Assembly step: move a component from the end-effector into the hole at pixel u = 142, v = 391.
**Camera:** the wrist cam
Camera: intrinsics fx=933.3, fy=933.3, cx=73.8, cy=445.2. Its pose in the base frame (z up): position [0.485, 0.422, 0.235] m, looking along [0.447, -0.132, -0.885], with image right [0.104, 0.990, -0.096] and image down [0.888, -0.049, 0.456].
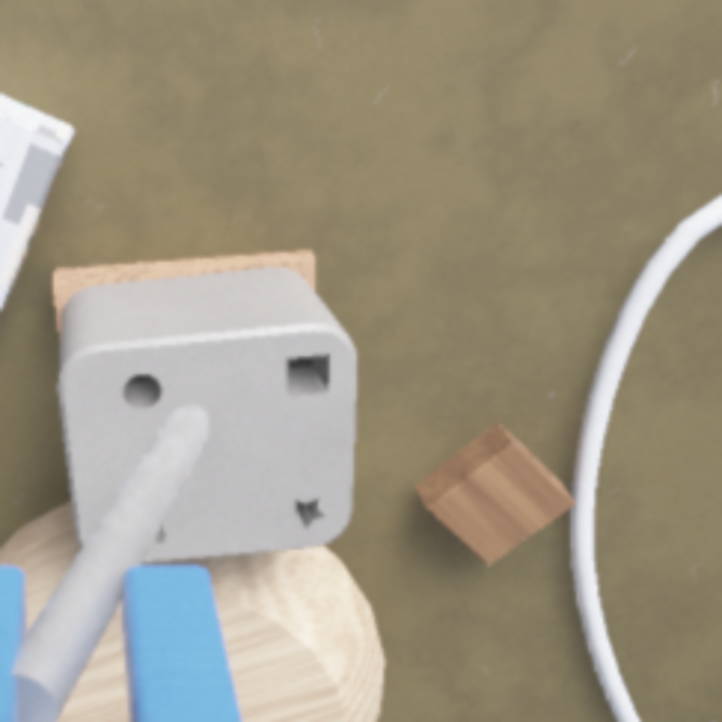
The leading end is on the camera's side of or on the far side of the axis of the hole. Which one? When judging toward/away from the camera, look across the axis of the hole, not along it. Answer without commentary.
Camera's side

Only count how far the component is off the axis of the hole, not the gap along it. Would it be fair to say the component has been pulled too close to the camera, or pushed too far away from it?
pulled

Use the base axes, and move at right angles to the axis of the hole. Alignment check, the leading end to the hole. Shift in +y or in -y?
-y

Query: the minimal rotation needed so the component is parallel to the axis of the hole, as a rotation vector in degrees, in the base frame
[-20, 1, 0]

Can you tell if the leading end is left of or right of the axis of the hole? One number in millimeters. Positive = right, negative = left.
8.4

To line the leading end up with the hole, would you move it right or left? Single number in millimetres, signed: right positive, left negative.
-8.4

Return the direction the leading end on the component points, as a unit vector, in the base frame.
[0.02, 0.26, -0.97]

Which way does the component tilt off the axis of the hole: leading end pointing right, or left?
Right

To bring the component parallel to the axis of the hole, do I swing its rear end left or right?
Right
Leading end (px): [193, 417]
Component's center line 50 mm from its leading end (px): [99, 577]
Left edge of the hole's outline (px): [123, 395]
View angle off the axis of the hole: 24°
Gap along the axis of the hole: 34.4 mm
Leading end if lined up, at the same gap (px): [155, 469]
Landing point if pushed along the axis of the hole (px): [174, 346]
